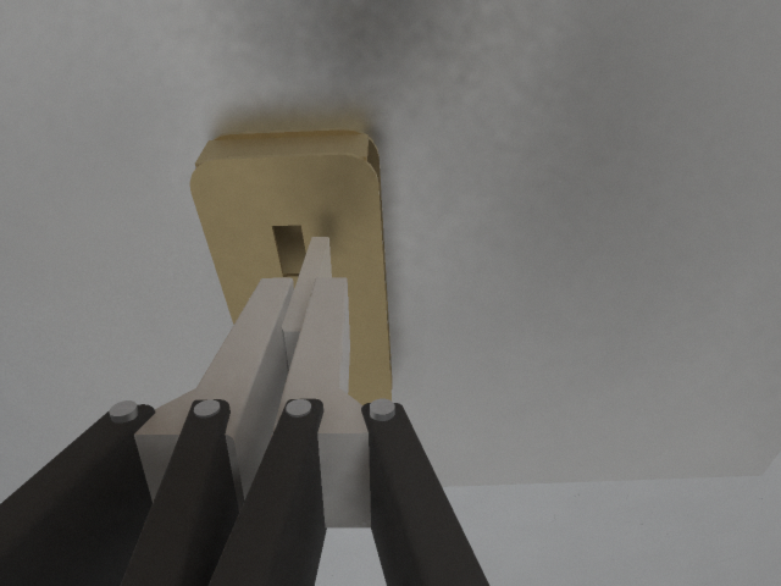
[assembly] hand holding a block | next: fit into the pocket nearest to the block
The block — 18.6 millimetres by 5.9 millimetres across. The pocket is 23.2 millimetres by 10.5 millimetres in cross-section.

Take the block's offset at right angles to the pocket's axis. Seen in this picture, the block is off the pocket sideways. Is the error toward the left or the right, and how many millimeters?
Toward the right, 11 mm
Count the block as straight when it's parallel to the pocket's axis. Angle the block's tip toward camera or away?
toward
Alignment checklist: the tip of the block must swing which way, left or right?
left
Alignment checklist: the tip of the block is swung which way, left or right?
right
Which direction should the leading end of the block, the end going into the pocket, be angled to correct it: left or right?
left
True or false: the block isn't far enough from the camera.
True
